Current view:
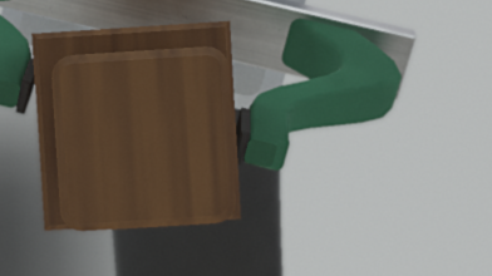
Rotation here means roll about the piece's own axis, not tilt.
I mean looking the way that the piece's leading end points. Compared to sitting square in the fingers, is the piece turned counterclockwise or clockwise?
Clockwise

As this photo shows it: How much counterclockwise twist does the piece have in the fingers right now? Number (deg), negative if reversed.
17
